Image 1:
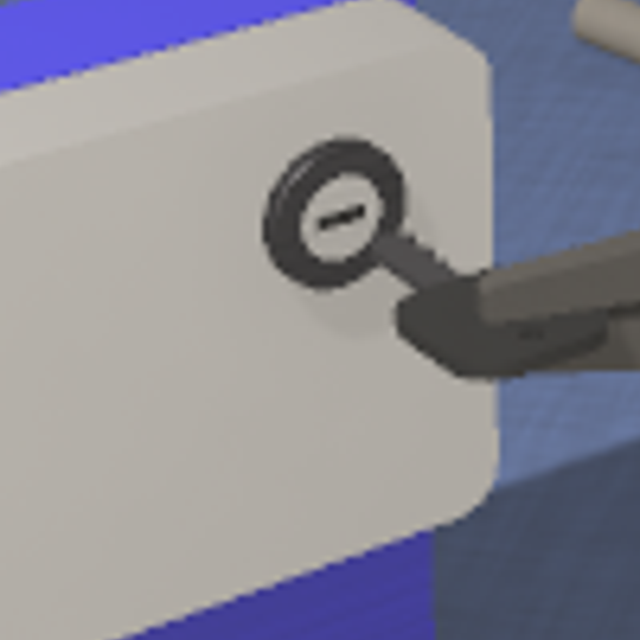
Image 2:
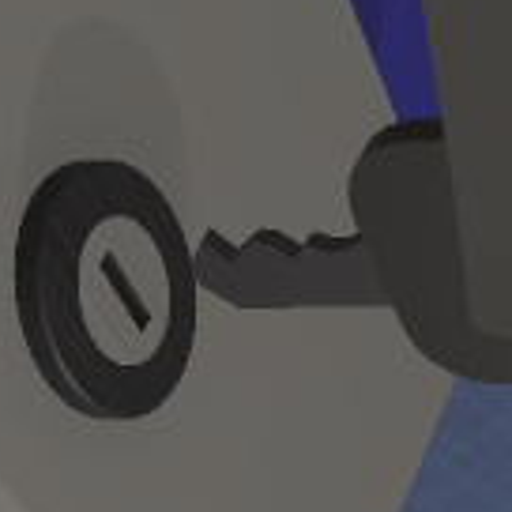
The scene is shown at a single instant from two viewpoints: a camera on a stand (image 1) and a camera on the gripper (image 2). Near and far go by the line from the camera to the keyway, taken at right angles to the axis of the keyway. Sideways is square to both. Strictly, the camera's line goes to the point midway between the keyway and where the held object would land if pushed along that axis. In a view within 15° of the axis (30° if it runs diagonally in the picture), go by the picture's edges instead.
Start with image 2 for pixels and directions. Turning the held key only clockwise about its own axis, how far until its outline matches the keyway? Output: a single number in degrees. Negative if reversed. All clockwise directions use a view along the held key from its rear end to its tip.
0
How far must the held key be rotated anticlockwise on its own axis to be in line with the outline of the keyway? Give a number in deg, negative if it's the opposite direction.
0
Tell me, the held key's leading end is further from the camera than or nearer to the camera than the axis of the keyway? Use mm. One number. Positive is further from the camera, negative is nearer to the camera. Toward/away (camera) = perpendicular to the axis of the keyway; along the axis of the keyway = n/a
-0.9
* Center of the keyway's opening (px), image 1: (341, 218)
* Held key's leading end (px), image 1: (383, 239)
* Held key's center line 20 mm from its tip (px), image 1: (451, 286)
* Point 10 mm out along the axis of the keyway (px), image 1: (374, 240)
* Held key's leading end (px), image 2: (198, 268)
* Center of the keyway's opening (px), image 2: (125, 291)
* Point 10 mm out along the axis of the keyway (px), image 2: (209, 290)
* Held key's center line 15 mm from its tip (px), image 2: (333, 264)
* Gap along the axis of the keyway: 9.5 mm
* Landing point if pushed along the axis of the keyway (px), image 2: (118, 270)
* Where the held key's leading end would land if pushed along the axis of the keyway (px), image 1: (352, 218)
